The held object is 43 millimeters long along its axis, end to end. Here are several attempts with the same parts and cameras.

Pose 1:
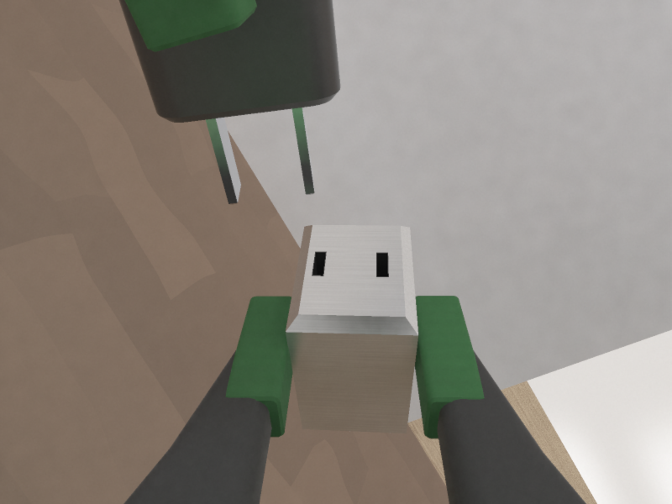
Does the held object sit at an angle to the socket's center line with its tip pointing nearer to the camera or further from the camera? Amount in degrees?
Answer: nearer, 6°
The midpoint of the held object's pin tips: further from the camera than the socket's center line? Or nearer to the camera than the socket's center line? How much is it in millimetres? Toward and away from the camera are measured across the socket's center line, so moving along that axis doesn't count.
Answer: nearer, 1.7 mm
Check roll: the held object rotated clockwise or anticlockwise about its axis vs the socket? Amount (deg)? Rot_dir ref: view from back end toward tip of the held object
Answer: anticlockwise, 8°
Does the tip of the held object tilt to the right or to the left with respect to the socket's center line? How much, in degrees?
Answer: right, 3°
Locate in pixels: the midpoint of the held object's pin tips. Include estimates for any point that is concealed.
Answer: (272, 191)

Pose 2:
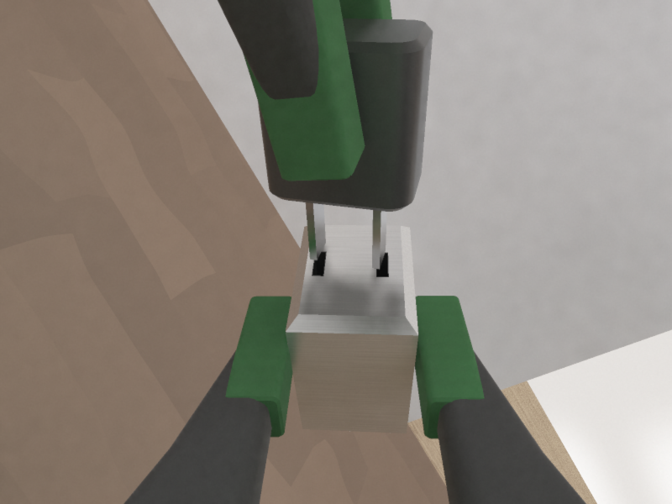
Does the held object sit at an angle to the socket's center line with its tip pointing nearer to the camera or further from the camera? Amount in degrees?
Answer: nearer, 6°
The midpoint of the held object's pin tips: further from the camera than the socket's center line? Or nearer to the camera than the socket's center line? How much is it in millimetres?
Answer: further, 1.7 mm
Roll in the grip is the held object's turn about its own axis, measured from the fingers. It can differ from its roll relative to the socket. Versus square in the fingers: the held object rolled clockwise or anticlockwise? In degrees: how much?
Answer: 0°
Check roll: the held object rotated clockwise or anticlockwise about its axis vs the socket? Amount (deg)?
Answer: clockwise, 12°
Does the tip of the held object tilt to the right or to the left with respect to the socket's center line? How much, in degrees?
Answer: 0°
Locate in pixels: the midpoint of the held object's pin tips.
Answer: (348, 256)

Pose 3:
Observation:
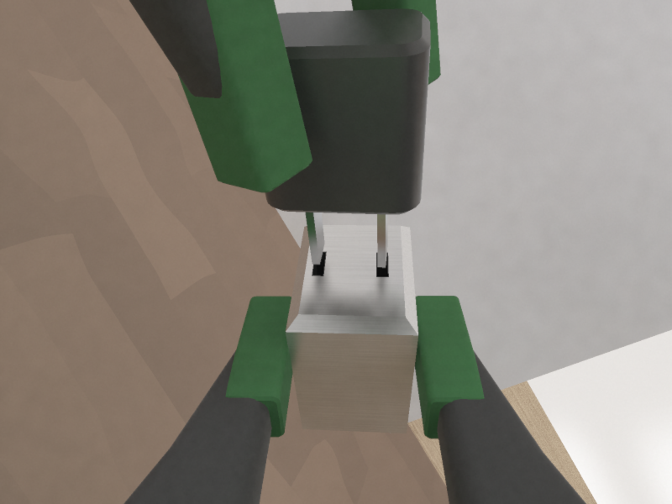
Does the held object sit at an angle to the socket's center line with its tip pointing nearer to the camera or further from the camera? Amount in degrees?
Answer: nearer, 1°
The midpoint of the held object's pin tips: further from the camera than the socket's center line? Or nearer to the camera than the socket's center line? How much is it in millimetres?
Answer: nearer, 0.4 mm
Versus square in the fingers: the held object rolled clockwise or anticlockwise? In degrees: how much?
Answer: anticlockwise, 31°
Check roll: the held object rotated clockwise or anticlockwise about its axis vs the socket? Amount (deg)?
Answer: clockwise, 4°
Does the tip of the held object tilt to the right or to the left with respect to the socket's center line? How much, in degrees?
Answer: right, 2°
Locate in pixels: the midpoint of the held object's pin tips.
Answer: (350, 256)

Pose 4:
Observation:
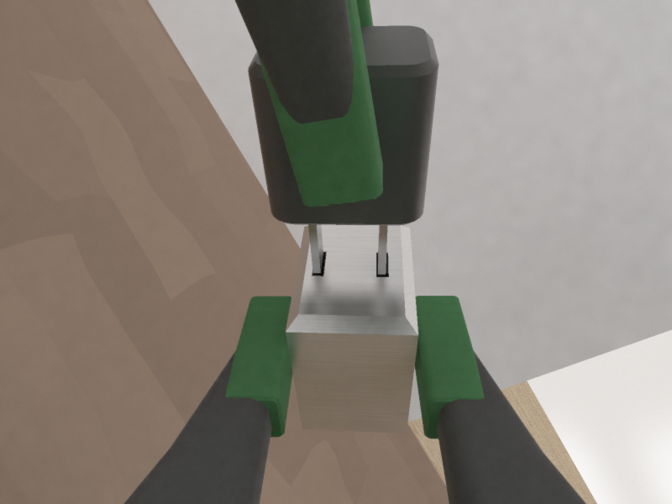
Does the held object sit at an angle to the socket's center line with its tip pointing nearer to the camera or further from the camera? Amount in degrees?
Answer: 0°
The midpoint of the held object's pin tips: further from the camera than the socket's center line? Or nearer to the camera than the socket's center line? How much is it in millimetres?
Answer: nearer, 0.1 mm
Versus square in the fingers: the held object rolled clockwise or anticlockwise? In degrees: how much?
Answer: 0°
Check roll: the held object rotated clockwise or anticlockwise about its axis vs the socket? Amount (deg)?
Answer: 0°
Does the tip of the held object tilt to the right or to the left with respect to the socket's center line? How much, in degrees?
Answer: 0°
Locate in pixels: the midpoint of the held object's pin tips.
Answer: (349, 263)

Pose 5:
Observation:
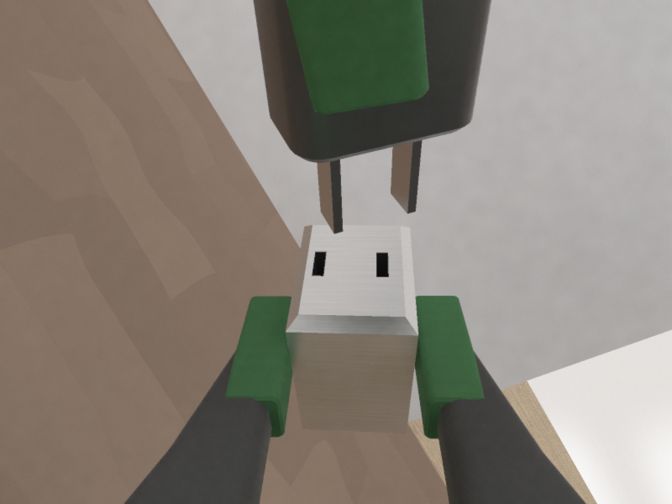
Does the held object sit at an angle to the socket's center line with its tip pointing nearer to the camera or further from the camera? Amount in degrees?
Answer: 0°
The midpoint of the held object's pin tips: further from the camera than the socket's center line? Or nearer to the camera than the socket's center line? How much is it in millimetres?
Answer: nearer, 7.2 mm
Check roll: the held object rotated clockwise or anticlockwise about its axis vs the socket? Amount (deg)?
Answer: anticlockwise, 25°
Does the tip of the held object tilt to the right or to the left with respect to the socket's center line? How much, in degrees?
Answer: 0°
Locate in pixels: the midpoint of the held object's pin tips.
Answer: (367, 213)

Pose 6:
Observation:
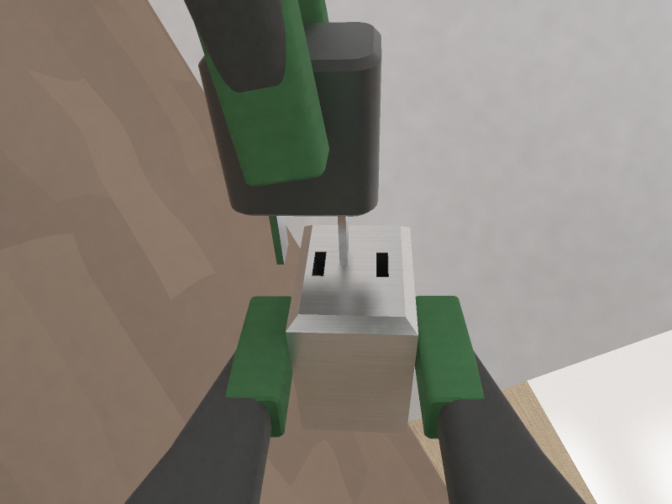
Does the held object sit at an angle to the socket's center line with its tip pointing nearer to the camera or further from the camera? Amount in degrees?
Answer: 0°
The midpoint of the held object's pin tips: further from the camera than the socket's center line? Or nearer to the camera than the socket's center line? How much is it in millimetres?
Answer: further, 3.0 mm
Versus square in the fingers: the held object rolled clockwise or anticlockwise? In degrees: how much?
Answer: 0°
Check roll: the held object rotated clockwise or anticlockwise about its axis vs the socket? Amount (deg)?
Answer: 0°
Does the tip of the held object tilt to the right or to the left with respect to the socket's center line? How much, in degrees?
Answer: 0°
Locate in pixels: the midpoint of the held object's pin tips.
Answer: (313, 255)

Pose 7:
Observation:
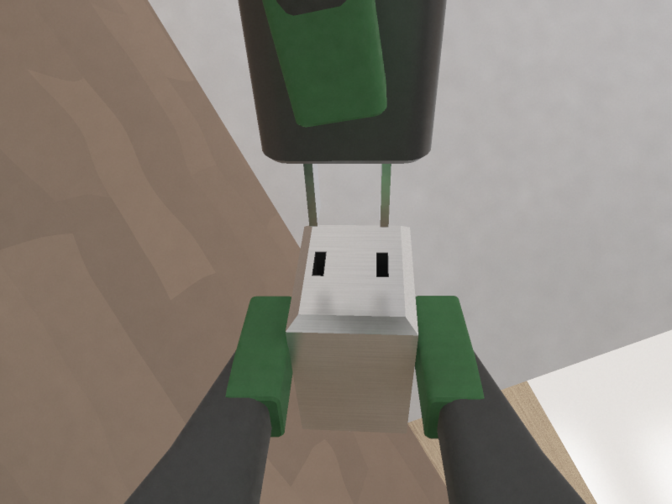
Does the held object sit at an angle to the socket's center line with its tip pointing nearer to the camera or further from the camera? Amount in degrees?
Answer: 0°
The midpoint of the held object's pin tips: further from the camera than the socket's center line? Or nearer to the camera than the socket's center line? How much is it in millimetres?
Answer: 0.0 mm
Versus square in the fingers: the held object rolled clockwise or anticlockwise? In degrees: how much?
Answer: 0°
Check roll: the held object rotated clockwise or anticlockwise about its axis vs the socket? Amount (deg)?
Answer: 0°
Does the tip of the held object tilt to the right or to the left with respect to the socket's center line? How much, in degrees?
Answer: 0°
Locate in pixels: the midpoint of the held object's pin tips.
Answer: (349, 217)

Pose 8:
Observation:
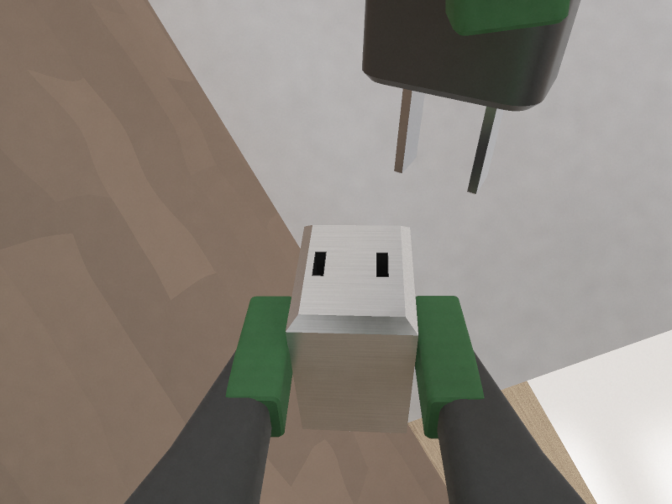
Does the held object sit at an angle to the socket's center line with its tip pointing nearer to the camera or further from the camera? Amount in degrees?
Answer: nearer, 3°
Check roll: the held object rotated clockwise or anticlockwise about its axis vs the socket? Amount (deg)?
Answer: clockwise, 25°
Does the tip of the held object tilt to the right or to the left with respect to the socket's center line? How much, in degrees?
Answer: left, 3°
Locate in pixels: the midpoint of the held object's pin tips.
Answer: (439, 175)
